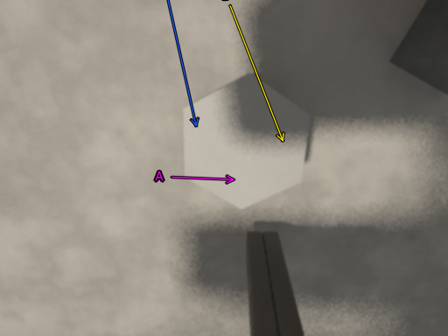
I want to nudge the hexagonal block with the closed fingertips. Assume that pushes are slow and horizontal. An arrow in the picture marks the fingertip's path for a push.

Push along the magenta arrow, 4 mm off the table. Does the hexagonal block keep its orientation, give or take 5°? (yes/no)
no
